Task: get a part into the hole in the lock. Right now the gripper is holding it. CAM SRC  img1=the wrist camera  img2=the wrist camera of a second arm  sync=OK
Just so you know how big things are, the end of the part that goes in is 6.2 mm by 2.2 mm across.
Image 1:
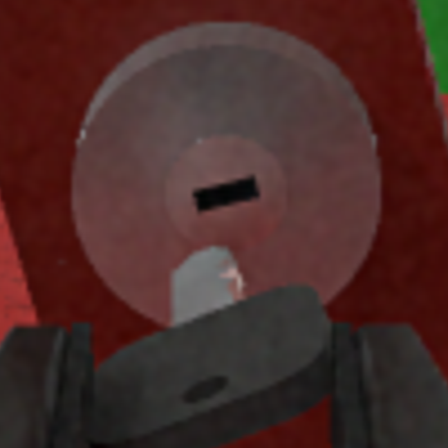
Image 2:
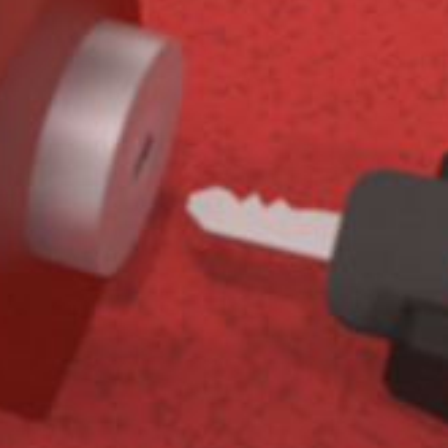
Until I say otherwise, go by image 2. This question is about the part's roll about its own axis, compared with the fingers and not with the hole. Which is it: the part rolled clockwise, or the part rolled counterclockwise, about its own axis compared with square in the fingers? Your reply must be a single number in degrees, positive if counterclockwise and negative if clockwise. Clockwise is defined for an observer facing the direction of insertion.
22
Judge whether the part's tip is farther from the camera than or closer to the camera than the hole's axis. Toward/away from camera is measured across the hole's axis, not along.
Farther
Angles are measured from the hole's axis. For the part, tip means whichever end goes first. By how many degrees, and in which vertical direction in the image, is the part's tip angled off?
3° down
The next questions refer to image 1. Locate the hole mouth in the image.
(226, 194)
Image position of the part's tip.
(207, 259)
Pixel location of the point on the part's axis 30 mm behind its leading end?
(211, 381)
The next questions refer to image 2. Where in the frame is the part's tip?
(189, 204)
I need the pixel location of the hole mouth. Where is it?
(142, 156)
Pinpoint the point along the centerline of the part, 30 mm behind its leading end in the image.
(426, 261)
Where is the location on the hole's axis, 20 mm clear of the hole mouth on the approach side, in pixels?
(296, 201)
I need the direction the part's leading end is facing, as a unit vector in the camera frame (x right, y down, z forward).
[-0.96, -0.22, 0.15]
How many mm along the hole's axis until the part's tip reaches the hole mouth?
7.1 mm
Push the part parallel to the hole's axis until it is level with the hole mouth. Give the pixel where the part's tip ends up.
(136, 188)
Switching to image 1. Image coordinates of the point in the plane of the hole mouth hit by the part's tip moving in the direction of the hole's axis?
(208, 233)
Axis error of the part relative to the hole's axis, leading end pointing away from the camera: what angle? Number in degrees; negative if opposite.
3
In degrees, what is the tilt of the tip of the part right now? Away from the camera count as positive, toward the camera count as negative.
+3°
